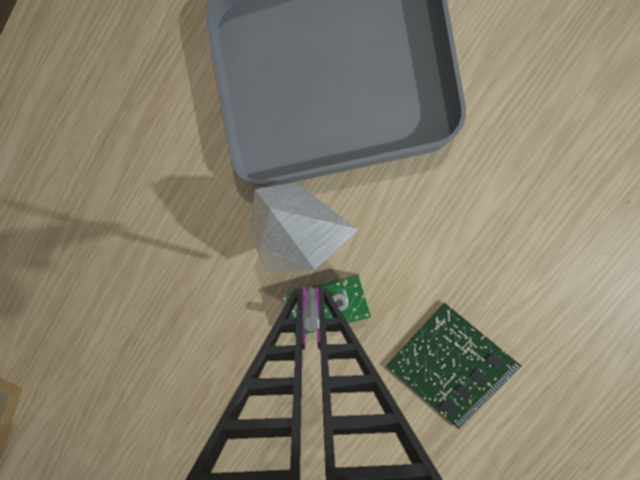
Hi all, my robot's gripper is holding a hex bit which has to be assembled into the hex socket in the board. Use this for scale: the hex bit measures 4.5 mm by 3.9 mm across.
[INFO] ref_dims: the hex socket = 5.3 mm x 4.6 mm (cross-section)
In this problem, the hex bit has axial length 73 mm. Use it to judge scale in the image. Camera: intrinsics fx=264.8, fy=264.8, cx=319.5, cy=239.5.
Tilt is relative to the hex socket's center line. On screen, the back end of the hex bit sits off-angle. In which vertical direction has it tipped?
Up
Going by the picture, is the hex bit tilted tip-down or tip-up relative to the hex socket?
tip-down
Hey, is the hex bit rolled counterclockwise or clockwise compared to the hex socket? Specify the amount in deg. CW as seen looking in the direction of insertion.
Hard to tell from this view: somewhere between 33° clockwise and 1° clockwise. I'd look again from closer, or from another side.
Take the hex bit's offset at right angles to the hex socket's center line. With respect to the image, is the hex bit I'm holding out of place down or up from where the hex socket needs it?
up
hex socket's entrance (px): (338, 303)
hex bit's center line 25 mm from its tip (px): (310, 297)
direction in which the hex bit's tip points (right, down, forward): [-0.04, 0.08, 1.00]
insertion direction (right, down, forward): [0.13, -0.03, 0.99]
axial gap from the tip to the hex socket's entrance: 22 mm
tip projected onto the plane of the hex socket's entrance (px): (316, 283)
